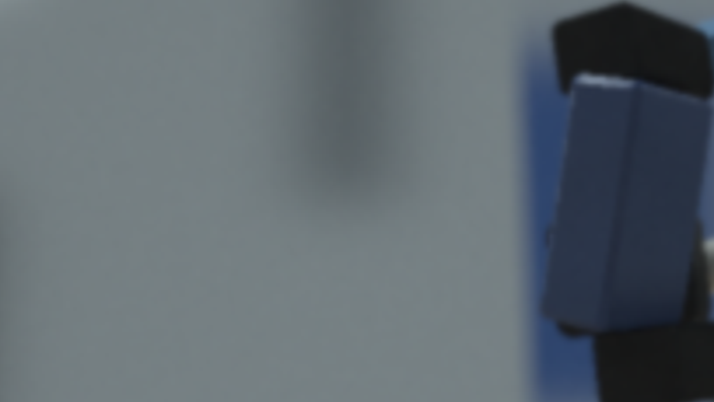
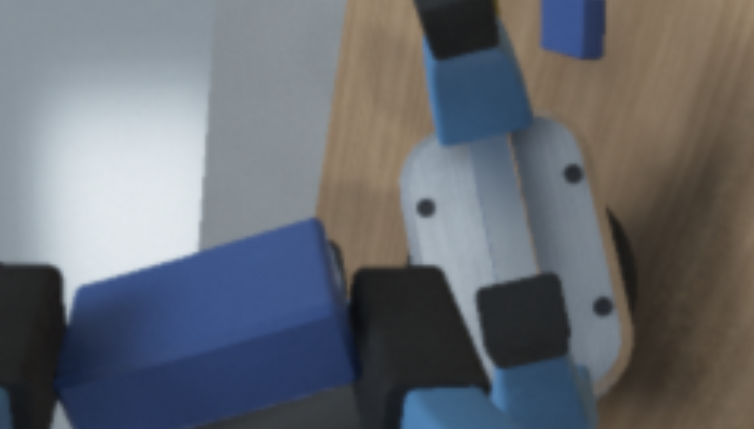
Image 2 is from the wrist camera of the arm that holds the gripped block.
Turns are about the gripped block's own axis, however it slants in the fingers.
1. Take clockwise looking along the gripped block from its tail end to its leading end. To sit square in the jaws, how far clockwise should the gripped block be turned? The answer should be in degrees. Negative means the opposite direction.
19

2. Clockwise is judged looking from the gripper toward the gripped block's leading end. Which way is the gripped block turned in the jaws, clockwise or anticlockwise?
anticlockwise

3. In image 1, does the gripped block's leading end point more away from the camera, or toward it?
toward
